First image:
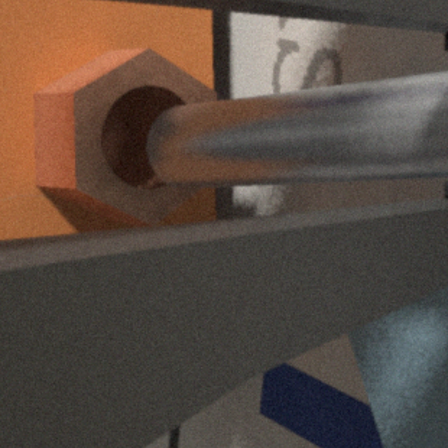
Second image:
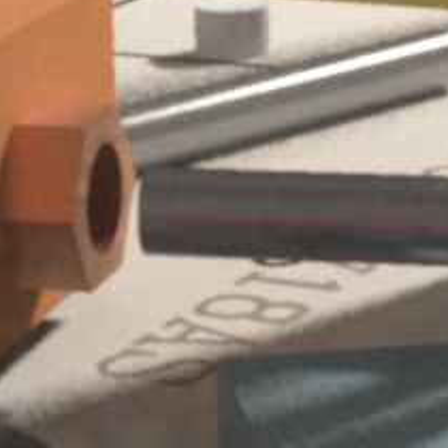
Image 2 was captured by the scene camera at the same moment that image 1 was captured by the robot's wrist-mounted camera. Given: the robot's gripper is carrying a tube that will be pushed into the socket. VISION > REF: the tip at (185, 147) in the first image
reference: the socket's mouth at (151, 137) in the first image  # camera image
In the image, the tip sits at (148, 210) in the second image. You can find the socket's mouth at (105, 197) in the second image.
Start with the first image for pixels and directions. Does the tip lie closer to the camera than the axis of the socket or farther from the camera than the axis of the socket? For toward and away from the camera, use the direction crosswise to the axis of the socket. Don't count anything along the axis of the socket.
farther

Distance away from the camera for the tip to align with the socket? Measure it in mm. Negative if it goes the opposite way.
-1.4

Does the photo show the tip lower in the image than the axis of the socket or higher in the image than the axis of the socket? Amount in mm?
lower, 1.6 mm

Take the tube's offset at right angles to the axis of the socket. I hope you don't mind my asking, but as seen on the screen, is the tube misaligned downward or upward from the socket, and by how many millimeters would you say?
Downward, 1.6 mm

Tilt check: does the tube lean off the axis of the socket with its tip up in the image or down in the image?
down

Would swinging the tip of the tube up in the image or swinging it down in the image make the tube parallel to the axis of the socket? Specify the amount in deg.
up, 4 degrees
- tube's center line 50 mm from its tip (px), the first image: (400, 128)
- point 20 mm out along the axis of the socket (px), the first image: (223, 138)
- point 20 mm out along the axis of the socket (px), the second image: (222, 204)
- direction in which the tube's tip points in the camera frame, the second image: [-0.98, 0.00, 0.21]
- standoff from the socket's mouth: 7.9 mm
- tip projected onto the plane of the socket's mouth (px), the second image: (101, 208)
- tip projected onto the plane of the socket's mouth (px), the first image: (158, 146)
